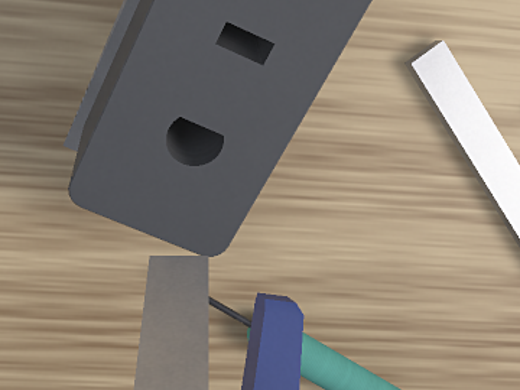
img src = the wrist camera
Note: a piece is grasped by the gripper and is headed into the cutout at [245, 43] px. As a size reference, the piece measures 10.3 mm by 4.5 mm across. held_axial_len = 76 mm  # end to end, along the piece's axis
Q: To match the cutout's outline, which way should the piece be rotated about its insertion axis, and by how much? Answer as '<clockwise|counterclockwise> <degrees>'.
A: clockwise 26.3

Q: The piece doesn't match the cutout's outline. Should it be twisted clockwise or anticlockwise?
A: clockwise

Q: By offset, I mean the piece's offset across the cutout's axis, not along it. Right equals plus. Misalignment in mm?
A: -16.3 mm

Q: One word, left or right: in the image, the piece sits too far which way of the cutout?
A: left

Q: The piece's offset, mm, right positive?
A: -16.3 mm

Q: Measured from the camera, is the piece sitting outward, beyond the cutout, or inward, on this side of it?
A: Outward

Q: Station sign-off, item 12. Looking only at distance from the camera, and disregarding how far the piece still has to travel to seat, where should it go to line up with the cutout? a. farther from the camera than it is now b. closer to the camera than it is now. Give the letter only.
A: b

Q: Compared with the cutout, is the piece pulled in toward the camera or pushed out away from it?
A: Pushed out

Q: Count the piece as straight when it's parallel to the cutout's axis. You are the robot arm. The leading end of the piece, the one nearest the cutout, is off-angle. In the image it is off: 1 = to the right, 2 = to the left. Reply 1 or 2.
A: 1
